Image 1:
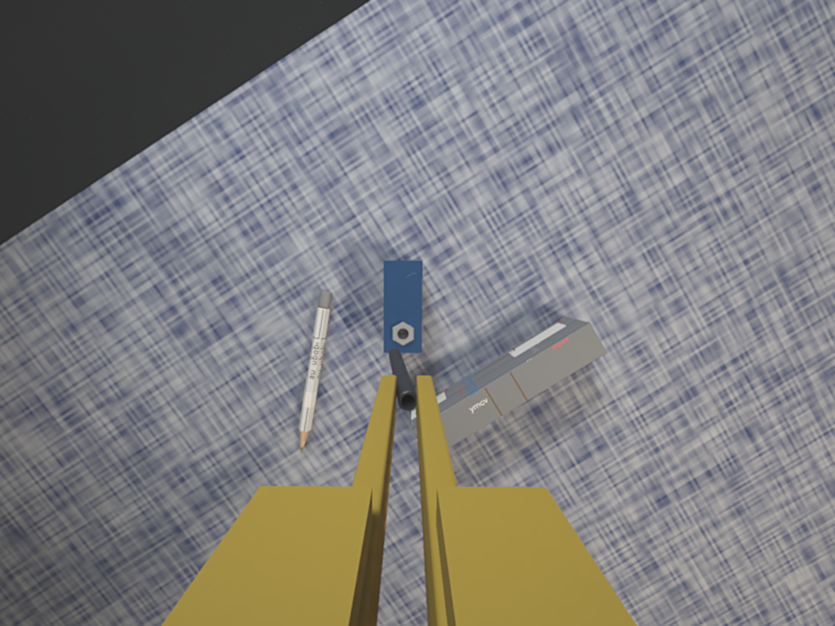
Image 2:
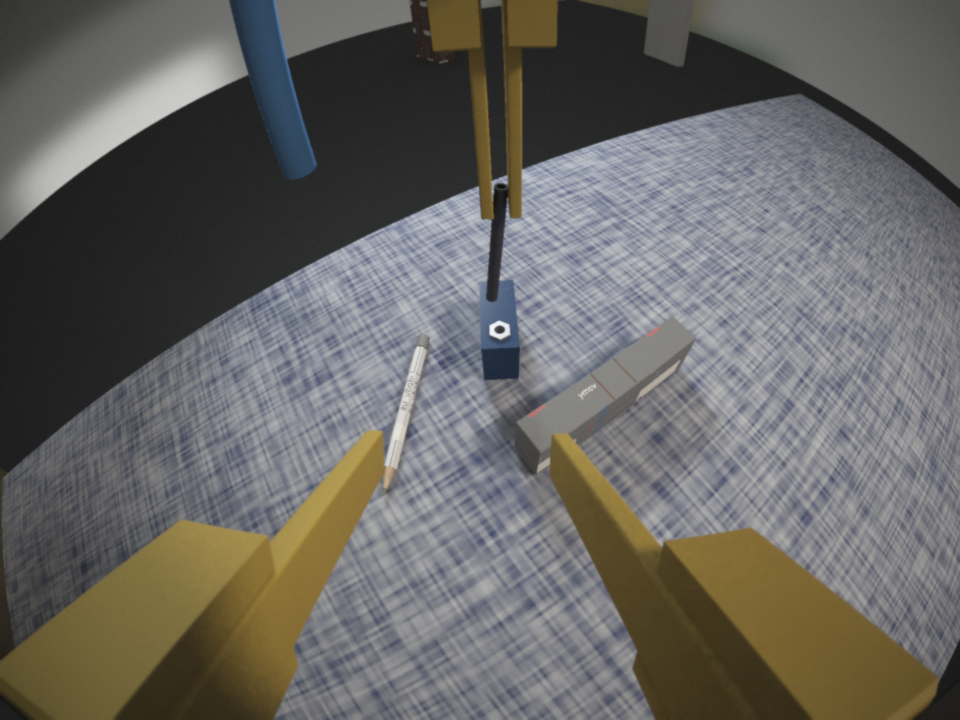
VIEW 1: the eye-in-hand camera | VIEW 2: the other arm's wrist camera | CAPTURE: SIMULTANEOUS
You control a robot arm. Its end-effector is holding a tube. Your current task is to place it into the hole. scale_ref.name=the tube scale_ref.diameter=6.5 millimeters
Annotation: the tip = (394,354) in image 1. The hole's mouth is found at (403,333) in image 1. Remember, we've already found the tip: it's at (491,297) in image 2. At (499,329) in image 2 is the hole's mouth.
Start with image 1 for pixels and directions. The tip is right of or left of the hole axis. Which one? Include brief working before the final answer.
Tip at (394,354), hole at (403,333)
Gap along the axis ≈ 35.8 mm
Pushed straight in, it lands at (396,342)
Its miss has a component of 6.1 px left
Scale that way ≈ 1.61 px/mm
Offset = 6.1 / 1.61 = 3.8 mm
=> Left

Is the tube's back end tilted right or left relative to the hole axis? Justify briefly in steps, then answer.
Tip at (394,354)
50 mm back along its center line: (402,381)
If it were straight, that would be at (390,381)
The difference has a component of 12.5 px right
At about 2.58 px/mm, that's 12.5 / 2.58 = 4.8 mm
Its back end leans asin(4.8 / 50) = 6° that way, so its tip points left
=> Right

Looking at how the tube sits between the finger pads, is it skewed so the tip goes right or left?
Left

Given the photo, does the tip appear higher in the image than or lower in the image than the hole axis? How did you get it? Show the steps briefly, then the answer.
Tip at (394,354), hole at (403,333)
Gap along the axis ≈ 35.8 mm
Pushed straight in, it lands at (396,342)
Its miss has a component of 8.3 px down in the image
Scale that way ≈ 1.59 px/mm
Offset = 8.3 / 1.59 = 5.2 mm
=> Lower
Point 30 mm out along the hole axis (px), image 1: (402,342)
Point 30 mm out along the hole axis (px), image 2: (498,297)
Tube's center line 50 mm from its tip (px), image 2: (497,226)
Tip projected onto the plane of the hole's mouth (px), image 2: (493,336)
